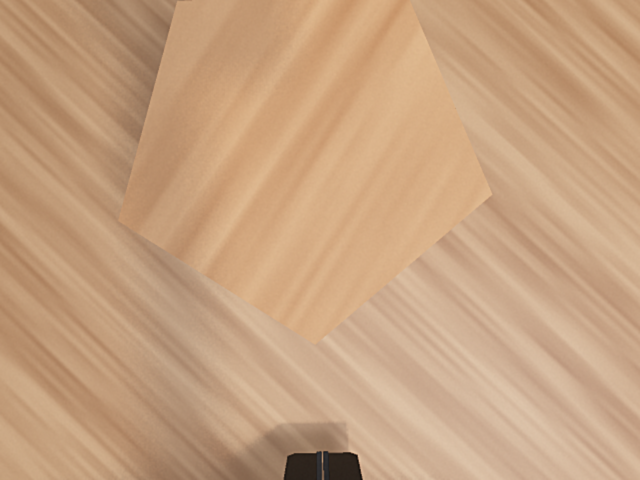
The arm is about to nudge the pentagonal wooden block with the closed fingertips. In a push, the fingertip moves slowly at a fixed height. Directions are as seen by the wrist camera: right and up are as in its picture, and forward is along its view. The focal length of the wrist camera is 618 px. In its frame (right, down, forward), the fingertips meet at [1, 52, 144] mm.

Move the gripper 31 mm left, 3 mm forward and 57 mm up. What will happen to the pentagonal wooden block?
It slides, and turns clockwise by about 20° (seen from above).
